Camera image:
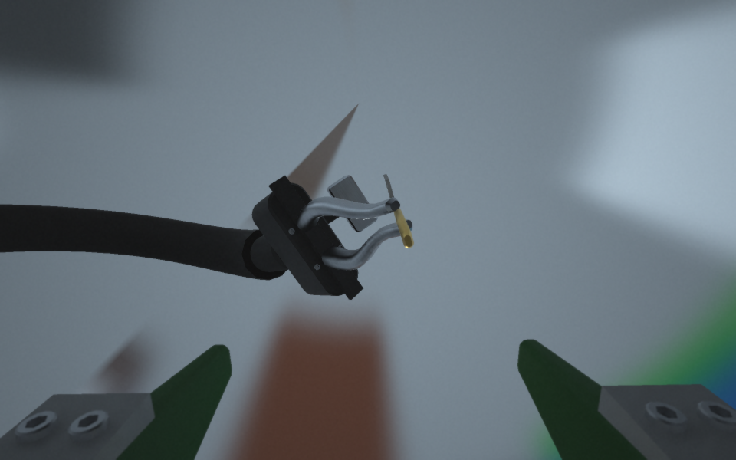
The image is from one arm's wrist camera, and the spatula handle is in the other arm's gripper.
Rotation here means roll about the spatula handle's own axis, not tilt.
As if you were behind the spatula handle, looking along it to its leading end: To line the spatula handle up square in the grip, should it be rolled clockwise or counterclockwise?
clockwise

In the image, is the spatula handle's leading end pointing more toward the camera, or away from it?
toward

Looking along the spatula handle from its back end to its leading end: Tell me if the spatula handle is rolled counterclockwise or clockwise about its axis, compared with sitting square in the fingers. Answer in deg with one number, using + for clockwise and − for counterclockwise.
-16

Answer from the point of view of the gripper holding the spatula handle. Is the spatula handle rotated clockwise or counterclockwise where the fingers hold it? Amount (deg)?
16 degrees counterclockwise
